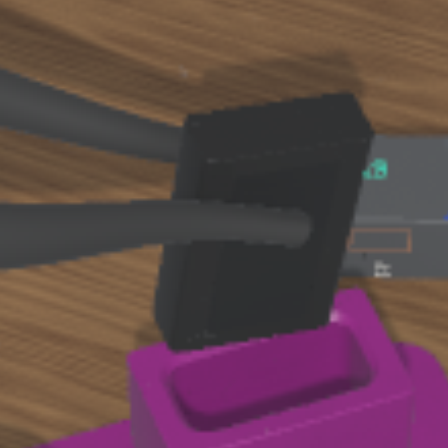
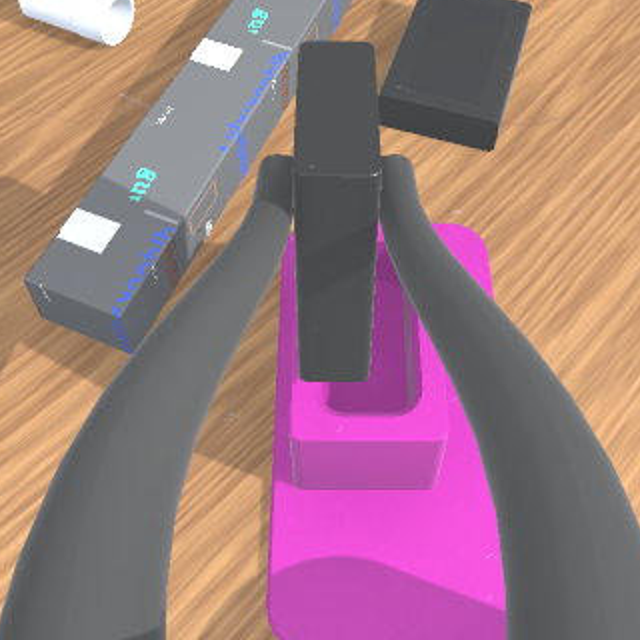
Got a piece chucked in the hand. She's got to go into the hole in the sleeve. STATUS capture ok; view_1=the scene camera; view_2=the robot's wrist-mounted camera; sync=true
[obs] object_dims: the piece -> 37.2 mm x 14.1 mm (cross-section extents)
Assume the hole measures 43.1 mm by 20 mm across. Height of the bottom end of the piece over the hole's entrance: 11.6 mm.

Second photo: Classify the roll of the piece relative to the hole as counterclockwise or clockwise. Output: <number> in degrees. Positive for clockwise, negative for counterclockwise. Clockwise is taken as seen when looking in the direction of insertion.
0
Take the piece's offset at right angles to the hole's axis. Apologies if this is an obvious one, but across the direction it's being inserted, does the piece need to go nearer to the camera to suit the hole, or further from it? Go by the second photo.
further
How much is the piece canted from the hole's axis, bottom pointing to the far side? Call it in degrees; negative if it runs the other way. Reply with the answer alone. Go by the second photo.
-9
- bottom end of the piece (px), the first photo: [240, 317]
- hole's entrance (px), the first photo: [270, 371]
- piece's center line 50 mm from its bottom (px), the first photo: [276, 145]
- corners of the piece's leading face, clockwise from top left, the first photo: [148, 307], [308, 280], [331, 326], [171, 355]
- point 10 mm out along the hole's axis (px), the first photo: [270, 340]
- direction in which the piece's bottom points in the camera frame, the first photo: [-0.16, 0.59, 0.79]
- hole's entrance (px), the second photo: [366, 317]
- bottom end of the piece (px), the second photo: [334, 307]
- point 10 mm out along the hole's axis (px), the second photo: [367, 294]
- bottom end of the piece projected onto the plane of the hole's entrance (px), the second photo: [334, 334]
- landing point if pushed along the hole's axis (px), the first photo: [241, 352]
